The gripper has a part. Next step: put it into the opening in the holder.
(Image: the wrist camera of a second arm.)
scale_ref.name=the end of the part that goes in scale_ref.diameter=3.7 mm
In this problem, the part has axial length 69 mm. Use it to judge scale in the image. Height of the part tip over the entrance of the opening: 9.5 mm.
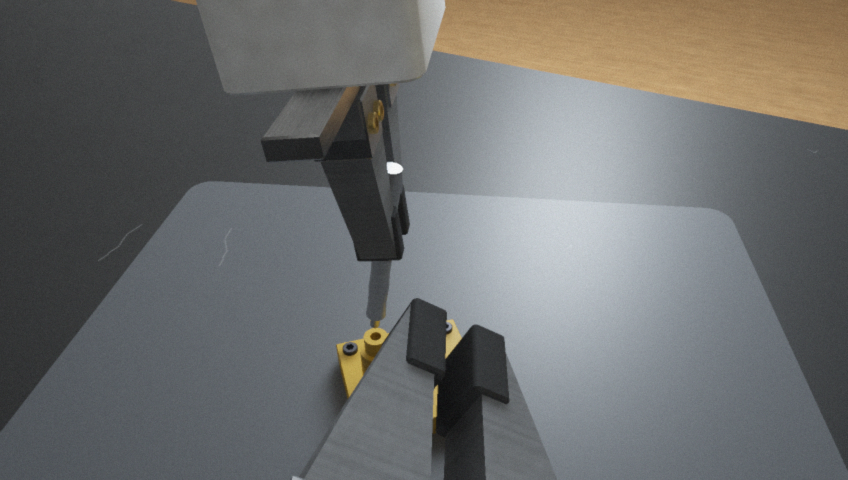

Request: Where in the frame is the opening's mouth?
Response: (375, 336)
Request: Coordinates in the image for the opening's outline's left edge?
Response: (370, 336)
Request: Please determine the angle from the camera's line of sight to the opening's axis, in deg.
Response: 44°
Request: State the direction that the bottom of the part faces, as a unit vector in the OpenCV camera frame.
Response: [-0.12, 0.80, 0.58]
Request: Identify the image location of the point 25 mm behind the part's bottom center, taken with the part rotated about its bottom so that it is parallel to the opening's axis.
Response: (370, 275)
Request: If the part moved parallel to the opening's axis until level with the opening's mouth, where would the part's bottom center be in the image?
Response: (376, 343)
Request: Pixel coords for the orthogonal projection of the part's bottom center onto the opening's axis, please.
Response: (374, 318)
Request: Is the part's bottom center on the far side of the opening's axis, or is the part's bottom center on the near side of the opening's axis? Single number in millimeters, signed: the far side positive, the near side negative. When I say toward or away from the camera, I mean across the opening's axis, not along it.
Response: -3.7
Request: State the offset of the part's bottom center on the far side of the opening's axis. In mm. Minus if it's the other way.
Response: -3.7
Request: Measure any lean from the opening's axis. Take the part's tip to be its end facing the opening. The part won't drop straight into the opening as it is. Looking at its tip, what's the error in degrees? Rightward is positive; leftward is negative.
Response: -8°
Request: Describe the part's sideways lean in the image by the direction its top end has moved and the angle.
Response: Right, 8°
